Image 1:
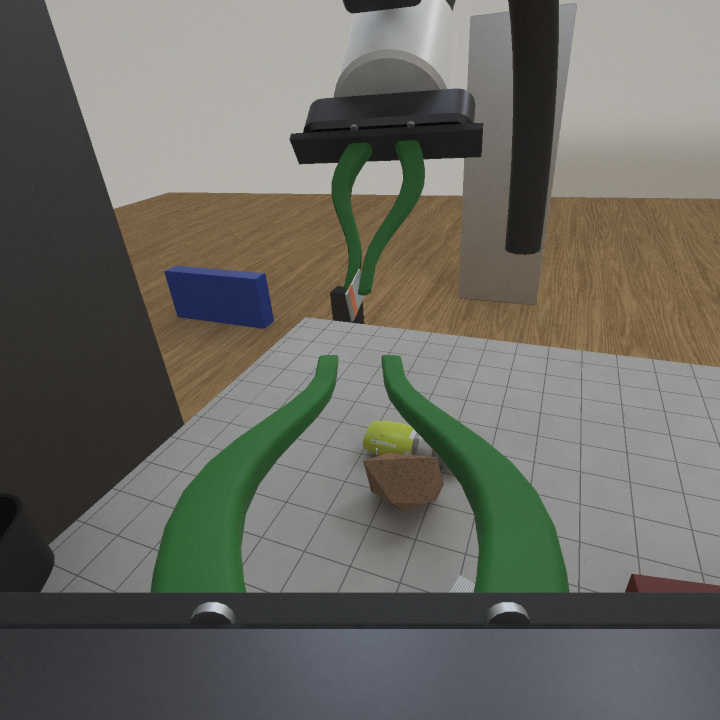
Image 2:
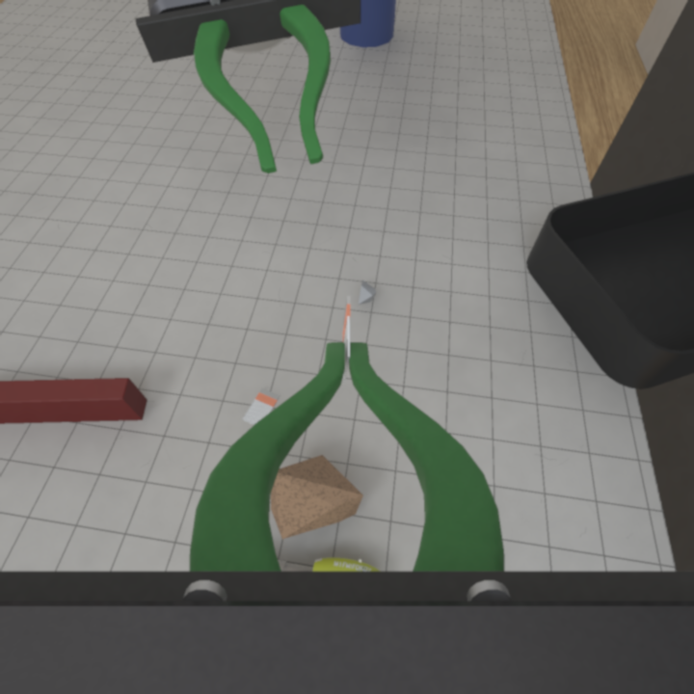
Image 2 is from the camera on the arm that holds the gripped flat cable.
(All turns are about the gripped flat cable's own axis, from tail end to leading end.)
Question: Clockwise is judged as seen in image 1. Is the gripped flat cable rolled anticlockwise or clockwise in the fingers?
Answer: Anticlockwise

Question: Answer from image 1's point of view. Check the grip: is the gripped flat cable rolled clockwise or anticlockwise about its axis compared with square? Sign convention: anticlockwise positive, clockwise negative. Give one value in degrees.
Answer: 6

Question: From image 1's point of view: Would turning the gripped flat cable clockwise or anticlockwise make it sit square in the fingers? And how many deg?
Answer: 6 deg clockwise
